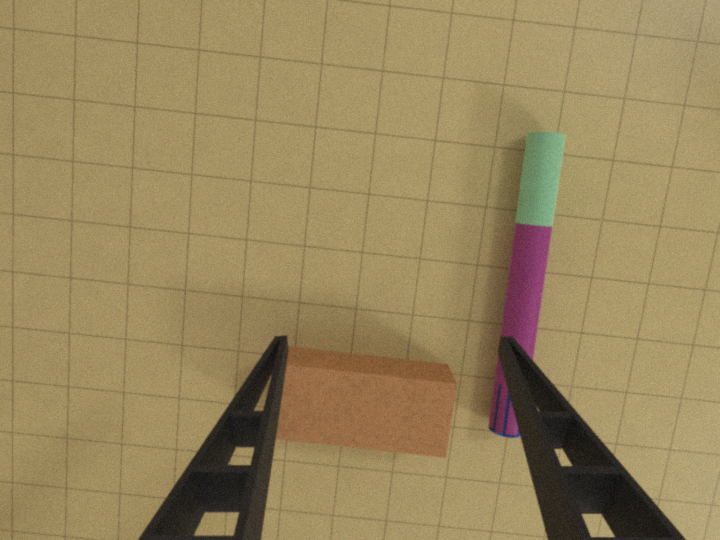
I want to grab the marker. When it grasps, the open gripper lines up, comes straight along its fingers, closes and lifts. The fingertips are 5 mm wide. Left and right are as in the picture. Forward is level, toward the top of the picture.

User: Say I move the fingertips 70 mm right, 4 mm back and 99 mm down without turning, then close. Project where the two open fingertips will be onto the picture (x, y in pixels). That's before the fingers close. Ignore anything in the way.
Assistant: [467, 288] and [592, 288]

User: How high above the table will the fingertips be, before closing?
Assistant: 8 mm

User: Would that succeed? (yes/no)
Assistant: yes
